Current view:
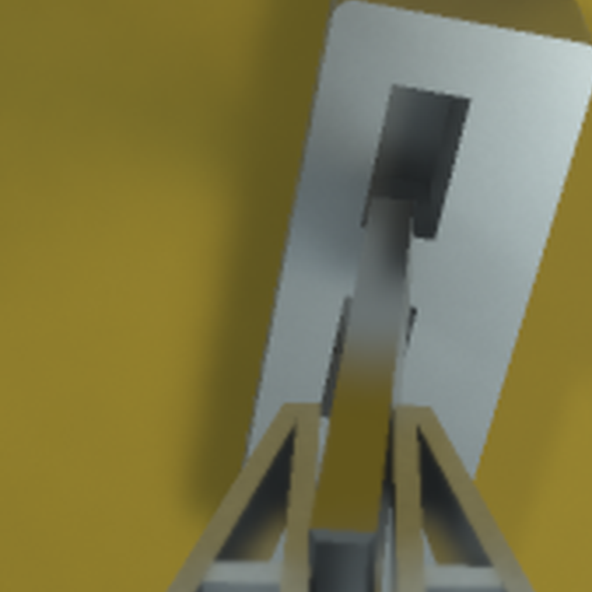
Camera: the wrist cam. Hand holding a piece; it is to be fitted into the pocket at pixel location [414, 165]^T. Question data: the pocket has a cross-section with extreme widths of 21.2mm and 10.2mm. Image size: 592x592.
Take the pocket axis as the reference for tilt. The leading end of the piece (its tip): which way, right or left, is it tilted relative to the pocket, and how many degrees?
Right, 4°
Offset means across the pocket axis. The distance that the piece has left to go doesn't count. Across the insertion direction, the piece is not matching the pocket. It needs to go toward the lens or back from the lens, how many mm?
Toward the lens, 11 mm.
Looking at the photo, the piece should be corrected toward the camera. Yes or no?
Yes
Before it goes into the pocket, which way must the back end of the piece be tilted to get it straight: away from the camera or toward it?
The back end must be tilted 6° away from the camera.
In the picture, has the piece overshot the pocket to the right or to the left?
It has overshot to the left.
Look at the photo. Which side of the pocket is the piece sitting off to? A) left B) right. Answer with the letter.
A
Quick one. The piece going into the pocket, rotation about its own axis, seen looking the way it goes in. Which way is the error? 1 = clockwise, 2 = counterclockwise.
2
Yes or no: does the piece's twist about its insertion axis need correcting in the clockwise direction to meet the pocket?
Yes
